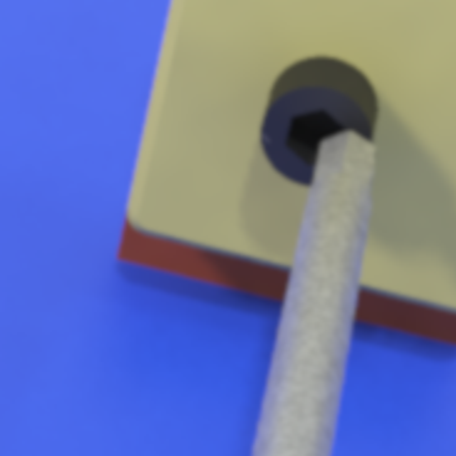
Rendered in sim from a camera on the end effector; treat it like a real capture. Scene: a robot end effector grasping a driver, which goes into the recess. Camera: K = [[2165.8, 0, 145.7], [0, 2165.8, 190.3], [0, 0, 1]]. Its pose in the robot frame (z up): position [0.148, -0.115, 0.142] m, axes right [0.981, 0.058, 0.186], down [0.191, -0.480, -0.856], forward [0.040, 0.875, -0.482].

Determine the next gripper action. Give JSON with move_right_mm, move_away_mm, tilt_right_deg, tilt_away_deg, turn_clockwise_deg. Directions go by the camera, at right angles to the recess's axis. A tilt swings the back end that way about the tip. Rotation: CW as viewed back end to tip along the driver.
{"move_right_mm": -3.9, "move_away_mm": -0.3, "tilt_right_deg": 0, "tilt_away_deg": -2, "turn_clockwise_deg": 10}
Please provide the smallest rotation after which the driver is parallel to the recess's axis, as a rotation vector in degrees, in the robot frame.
[-2, 0, 0]
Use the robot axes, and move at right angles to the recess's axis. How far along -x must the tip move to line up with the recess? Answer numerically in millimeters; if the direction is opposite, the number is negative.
4
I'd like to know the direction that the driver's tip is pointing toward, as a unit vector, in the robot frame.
[0.11, 0.99, 0.04]
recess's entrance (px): (316, 137)
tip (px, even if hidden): (348, 156)
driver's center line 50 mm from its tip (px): (298, 417)
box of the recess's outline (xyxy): [285, 109, 347, 165]
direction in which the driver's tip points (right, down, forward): [0.17, -0.49, 0.85]
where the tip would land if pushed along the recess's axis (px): (349, 147)
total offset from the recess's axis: 4 mm
